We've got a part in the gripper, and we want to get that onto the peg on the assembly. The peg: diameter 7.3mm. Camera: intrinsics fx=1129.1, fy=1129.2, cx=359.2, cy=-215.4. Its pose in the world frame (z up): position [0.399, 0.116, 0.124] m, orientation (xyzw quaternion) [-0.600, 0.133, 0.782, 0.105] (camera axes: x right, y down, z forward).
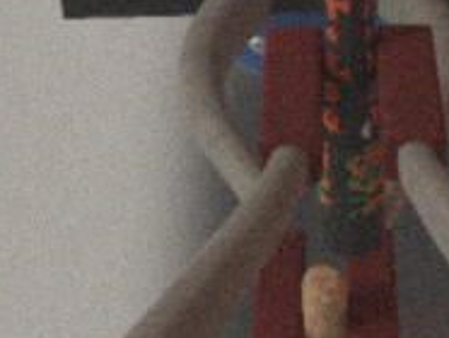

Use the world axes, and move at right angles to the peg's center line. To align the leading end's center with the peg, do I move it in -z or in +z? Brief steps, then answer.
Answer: Move right ≈ -5.0 mm, along [-0.28, 0.04, -0.96]
Move away from the camera ≈ -8.4 mm, along [-0.59, 0.78, 0.20]
z: -5.0 × -0.96 + -8.4 × 0.2 = 3.1 mm
Final answer: +z

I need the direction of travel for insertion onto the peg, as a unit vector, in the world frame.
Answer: [-0.76, -0.62, 0.19]

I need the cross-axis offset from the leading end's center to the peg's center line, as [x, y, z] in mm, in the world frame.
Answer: [6.4, -6.8, 3.1]

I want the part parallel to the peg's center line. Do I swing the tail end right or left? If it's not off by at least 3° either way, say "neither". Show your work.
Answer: Leading end at (352, 231)
30 mm back along its center line: (350, 97)
If it were straight, that would be at (350, 109)
The difference has a component of 0.3 px left
At about 6.3 px/mm, that's 0.3 / 6.3 = 0.0 mm
Its tail end leans asin(0.0 / 30) = 0° that way
Final answer: neither

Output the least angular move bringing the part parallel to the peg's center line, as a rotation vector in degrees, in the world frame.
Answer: [-1, 0, -5]

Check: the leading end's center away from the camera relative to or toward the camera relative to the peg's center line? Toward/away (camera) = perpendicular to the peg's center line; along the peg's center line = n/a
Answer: Away

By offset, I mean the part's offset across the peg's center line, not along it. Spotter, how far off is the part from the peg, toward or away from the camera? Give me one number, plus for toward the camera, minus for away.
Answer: -8.4 mm

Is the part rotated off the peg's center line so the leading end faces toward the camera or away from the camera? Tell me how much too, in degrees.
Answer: 5° toward

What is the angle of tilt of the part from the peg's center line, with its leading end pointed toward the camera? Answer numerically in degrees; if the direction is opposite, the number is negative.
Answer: 5

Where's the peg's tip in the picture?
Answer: (323, 279)

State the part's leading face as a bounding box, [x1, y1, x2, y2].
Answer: [319, 205, 385, 258]

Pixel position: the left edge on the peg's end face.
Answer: (309, 279)

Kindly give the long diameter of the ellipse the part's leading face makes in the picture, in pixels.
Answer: 66

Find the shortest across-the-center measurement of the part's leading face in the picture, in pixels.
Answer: 53

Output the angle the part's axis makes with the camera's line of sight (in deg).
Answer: 42

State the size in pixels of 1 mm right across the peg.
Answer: 6.0

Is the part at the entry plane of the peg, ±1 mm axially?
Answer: Yes

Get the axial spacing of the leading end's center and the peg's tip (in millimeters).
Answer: 0.6

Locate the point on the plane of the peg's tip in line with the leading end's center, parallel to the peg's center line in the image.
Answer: (352, 234)

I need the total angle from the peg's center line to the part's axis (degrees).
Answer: 5
